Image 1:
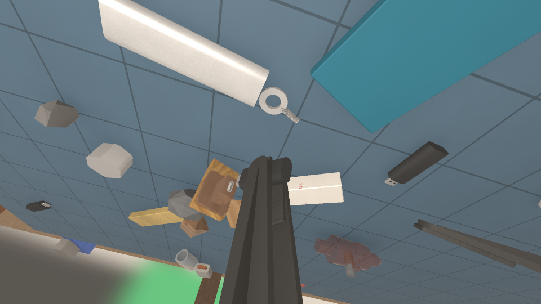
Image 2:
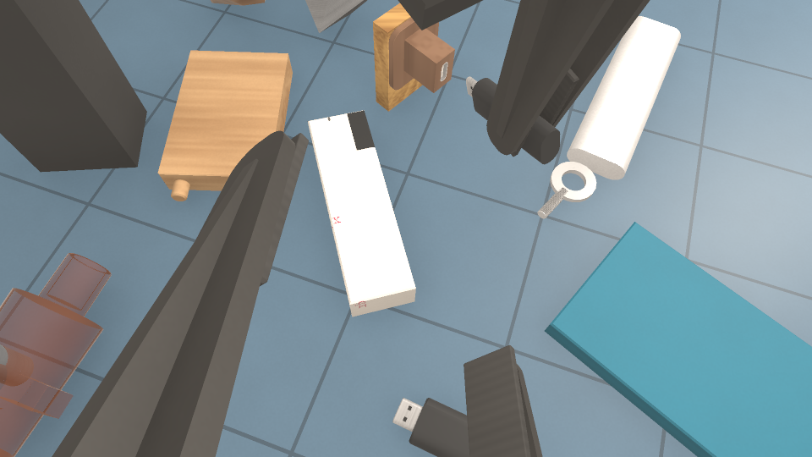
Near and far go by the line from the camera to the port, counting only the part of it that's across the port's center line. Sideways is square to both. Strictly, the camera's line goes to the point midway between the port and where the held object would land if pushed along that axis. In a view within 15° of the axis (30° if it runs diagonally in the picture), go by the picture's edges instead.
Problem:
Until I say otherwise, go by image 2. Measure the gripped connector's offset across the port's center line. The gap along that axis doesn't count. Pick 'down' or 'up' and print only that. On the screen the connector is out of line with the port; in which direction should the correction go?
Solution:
down

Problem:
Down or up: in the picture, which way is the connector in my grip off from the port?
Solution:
up

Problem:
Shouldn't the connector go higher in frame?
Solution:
No

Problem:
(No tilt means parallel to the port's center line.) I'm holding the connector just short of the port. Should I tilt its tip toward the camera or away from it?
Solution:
Toward the camera.
